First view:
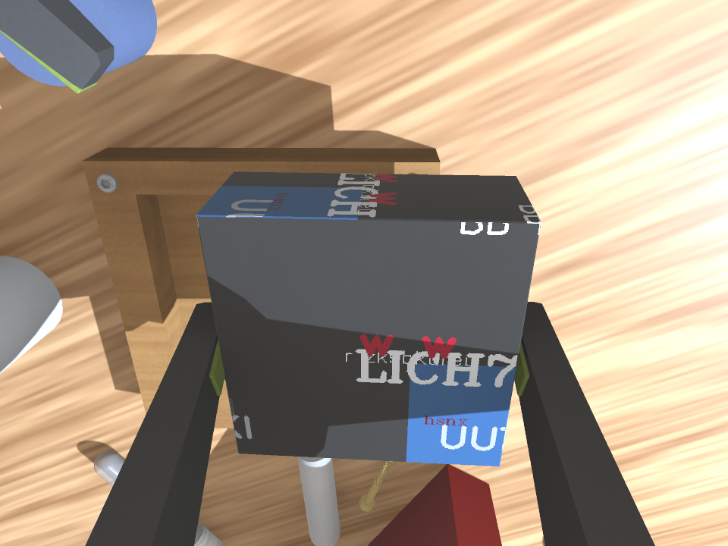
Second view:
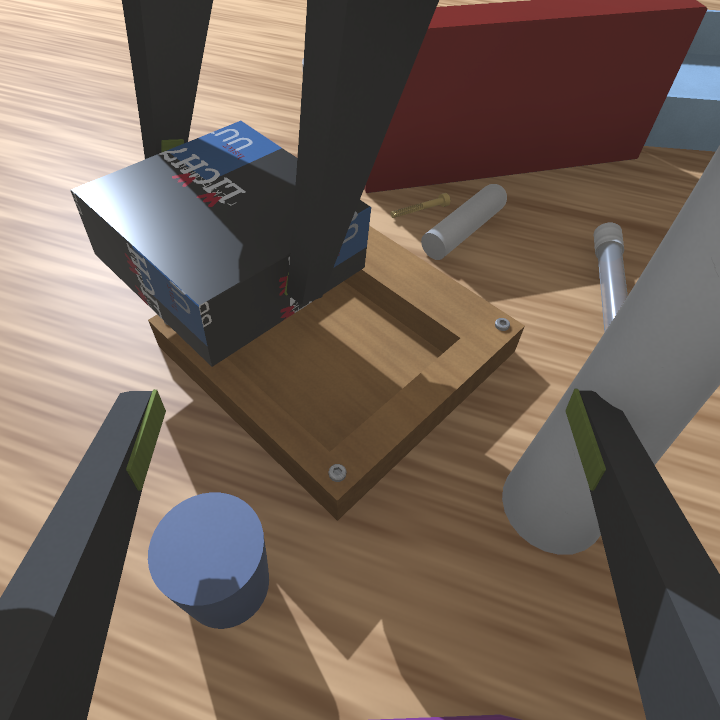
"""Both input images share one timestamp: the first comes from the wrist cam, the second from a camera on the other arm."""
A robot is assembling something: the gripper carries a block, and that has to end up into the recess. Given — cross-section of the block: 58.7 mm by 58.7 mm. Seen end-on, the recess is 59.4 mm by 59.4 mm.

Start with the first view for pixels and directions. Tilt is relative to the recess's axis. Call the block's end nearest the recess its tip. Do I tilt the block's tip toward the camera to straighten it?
No.
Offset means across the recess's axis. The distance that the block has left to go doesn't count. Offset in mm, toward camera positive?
20 mm
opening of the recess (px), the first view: [260, 296]
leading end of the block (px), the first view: [372, 293]
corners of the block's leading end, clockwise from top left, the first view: [234, 171], [515, 175], [485, 393], [262, 384]
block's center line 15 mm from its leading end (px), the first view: [368, 330]
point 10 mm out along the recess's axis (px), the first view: [252, 314]
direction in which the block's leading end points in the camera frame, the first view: [0.07, -0.49, 0.87]
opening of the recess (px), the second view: [332, 337]
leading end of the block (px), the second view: [232, 261]
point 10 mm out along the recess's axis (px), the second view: [332, 316]
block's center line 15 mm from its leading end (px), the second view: [226, 222]
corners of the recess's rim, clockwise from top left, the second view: [202, 336], [334, 250], [460, 338], [329, 451]
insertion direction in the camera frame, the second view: [-0.03, 0.61, 0.79]
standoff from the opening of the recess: 20 mm
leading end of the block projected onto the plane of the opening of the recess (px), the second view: [240, 305]
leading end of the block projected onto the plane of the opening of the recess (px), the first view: [374, 257]
